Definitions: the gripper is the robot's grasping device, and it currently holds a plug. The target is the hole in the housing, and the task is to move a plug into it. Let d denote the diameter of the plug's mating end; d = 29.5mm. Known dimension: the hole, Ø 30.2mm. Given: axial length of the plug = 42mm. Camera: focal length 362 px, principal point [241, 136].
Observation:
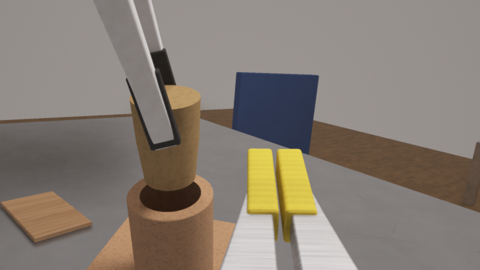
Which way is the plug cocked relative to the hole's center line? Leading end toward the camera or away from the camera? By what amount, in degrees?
1 degree away

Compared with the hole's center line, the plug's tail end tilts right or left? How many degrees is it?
0 degrees

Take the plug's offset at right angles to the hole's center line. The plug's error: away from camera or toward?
Away from the camera.

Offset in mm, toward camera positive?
-5 mm
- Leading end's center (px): [170, 176]
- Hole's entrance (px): [170, 193]
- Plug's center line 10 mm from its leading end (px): [169, 158]
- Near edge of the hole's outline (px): [171, 211]
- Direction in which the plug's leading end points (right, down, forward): [-0.04, 0.89, 0.45]
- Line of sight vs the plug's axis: 57 degrees
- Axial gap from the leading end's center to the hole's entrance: 0.007 m
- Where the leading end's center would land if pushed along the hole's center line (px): [171, 187]
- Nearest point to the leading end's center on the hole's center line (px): [170, 181]
